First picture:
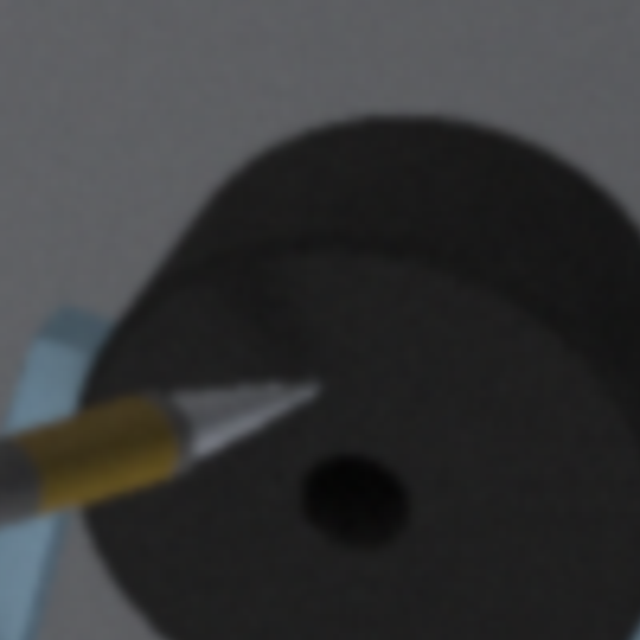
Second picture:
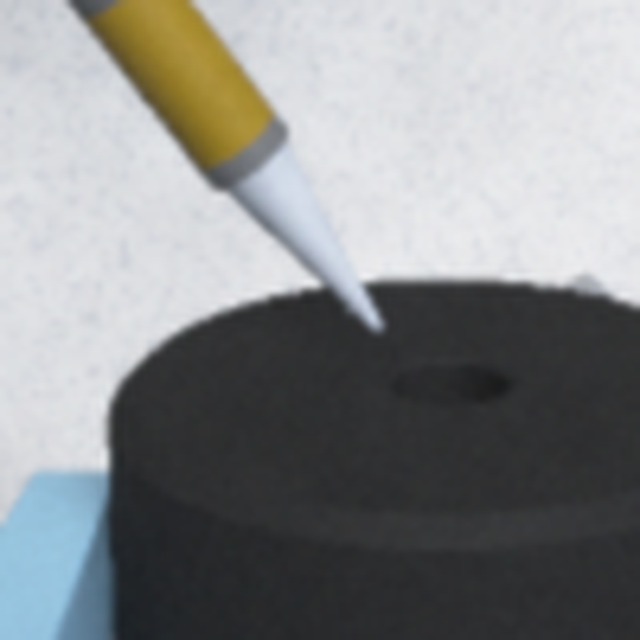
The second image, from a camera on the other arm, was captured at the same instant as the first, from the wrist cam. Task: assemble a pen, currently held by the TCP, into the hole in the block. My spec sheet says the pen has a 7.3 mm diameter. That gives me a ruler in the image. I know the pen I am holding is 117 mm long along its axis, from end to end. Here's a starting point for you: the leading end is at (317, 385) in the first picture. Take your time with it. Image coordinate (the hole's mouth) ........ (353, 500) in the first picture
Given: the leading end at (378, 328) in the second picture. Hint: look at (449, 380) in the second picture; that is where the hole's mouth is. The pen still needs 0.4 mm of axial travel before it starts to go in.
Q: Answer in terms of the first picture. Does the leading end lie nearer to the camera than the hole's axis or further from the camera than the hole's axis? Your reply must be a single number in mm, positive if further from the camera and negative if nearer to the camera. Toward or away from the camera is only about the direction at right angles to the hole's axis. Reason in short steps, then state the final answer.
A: The first picture: leading end at (317, 385), hole at (353, 500)
The second picture: leading end at (378, 328), hole at (449, 380)
Let g be the gap along the axis, d the offset away from the first picture's camera, and s the offset to the right in the first picture
s ≈ -6.0 mm
In the first picture it looks -8.5 mm out along the axis: 0.4 g + 0.92 d + 0.03 s = -8.5
In the second picture it looks 3.9 mm out along the axis: 0.93 g - 0.37 d - 0.02 s = 3.9
Solving: g = 0.4 mm, d = -9.2 mm
Final answer: -9.2
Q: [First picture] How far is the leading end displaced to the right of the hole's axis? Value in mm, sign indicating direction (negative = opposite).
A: -6.0
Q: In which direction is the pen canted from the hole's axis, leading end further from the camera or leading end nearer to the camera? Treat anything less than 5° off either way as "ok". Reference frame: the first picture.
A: nearer
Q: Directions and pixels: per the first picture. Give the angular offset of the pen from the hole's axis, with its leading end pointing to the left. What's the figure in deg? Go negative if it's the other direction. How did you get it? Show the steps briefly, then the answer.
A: Leading end at (317, 385)
30 mm back along its center line: (45, 468)
If it were straight, that would be at (258, 515)
The difference has a component of 220.5 px to the left
At about 13.72 px/mm, that's 220.5 / 13.72 = 16.1 mm
Its back end leans asin(16.1 / 30) = 32° that way, so its leading end points to the right
Final answer: -32
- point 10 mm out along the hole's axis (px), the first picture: (337, 545)
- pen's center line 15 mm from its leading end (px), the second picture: (267, 181)
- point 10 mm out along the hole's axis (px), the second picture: (450, 247)
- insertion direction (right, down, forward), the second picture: [-0.01, 0.98, 0.19]
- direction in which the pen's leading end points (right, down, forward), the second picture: [0.54, 0.78, 0.32]
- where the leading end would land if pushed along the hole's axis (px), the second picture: (378, 333)
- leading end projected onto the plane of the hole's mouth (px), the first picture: (317, 384)
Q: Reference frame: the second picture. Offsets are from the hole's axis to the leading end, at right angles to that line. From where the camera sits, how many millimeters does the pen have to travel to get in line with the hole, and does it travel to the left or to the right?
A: 5.3 mm, to the right
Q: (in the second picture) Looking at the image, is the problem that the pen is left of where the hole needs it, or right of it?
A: It's left of it.
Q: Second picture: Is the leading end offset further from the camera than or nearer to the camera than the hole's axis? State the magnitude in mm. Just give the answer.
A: further, 9.7 mm
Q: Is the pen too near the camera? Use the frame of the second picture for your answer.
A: No
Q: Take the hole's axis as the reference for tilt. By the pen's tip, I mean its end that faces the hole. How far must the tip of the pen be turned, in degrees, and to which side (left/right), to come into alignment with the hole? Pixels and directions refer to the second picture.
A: 33 degrees, left
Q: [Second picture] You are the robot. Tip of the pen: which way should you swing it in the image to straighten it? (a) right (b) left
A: b
